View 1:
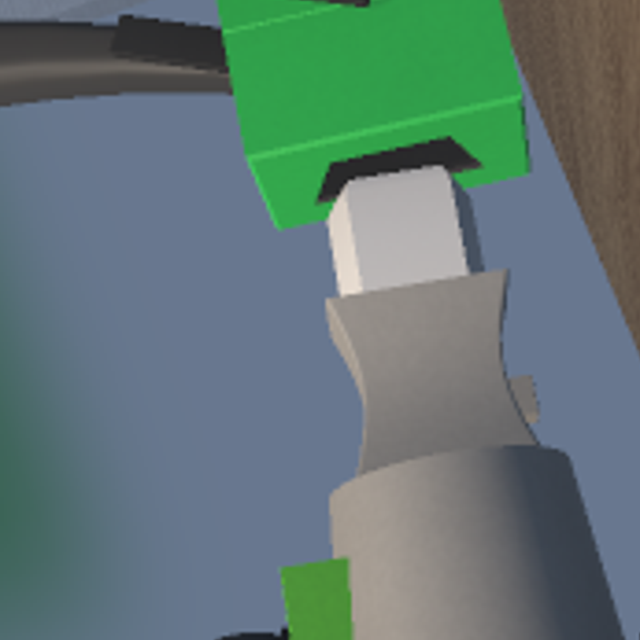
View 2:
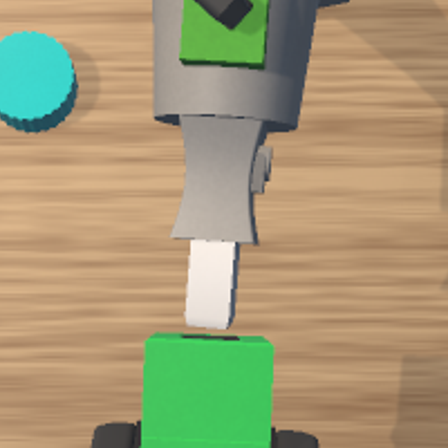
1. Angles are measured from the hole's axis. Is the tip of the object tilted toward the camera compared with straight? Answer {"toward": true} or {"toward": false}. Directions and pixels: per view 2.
{"toward": false}
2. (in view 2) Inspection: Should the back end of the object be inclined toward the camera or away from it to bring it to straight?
The back end should be inclined 2° away from the camera.
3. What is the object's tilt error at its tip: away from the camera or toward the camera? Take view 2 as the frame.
The tip is off by 2° away from the camera.
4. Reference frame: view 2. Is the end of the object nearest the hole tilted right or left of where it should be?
left
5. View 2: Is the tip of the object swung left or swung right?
It's swung left.
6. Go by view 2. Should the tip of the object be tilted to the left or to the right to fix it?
The tip should be tilted to the right.
